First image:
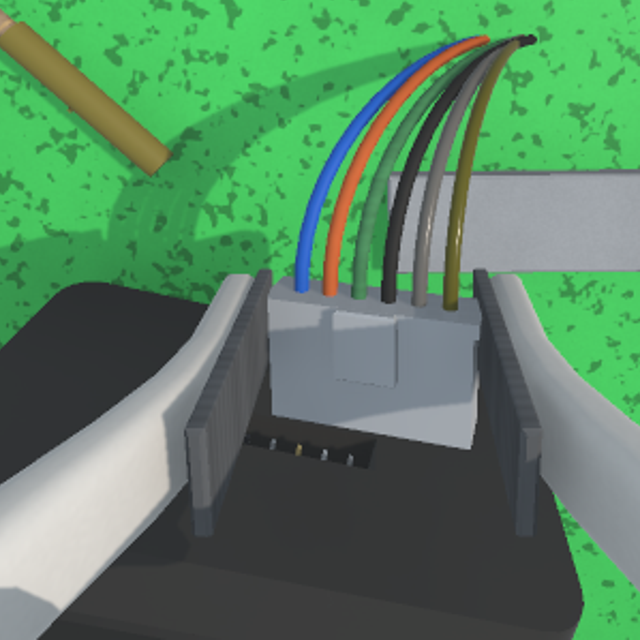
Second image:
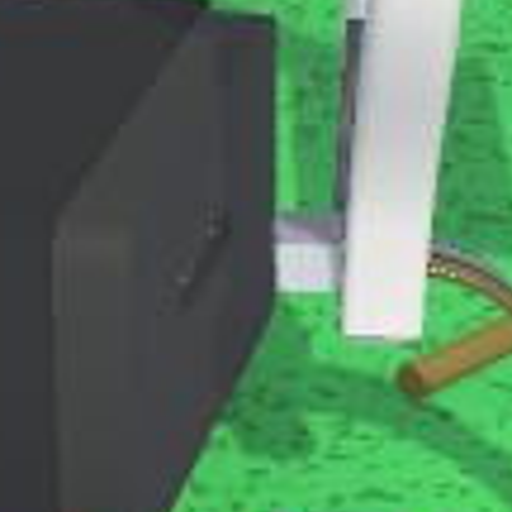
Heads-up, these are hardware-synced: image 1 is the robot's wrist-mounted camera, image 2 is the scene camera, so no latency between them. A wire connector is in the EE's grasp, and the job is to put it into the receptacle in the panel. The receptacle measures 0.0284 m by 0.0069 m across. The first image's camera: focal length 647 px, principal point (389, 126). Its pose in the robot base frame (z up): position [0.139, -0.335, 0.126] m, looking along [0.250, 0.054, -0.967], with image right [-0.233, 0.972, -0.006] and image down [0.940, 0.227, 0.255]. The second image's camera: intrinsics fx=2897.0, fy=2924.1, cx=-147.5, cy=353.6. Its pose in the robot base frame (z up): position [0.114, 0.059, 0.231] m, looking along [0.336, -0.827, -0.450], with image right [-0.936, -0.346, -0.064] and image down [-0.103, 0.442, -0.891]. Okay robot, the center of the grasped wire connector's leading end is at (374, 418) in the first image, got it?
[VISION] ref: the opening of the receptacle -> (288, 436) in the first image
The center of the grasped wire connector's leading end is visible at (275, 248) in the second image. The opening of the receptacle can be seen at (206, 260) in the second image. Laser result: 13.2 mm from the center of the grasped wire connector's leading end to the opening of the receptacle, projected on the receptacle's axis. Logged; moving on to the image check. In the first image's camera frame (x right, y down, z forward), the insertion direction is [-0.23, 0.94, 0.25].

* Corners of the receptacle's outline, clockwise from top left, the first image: (206, 403), (376, 438), (375, 470), (193, 433)
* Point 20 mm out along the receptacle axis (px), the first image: (314, 327)
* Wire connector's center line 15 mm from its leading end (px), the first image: (373, 321)
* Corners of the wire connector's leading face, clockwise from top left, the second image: (273, 209), (278, 243), (276, 290), (271, 253)
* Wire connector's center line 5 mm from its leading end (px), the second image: (309, 249)
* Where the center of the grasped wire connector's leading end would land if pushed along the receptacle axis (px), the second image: (187, 240)
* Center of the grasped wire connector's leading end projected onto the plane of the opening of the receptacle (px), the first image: (353, 492)
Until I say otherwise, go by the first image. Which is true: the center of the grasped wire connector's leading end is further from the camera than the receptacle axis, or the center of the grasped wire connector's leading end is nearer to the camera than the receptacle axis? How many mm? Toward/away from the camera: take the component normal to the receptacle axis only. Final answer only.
Nearer, 7.5 mm
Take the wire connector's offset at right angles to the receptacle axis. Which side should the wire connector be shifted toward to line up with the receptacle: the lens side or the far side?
the far side
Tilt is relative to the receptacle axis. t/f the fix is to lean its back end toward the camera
true
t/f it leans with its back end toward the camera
false
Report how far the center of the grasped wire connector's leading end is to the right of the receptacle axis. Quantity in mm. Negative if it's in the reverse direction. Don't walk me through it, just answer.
+11.7
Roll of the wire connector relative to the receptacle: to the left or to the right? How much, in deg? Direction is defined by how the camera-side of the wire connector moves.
Left, 15°
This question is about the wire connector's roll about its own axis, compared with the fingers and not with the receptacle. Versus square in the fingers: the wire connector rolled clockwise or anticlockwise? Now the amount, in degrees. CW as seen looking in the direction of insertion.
Clockwise, 15°
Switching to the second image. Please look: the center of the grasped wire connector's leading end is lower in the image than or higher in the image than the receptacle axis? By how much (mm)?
Higher, 2.7 mm
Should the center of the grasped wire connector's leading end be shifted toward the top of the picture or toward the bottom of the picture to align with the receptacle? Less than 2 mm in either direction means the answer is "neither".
Down
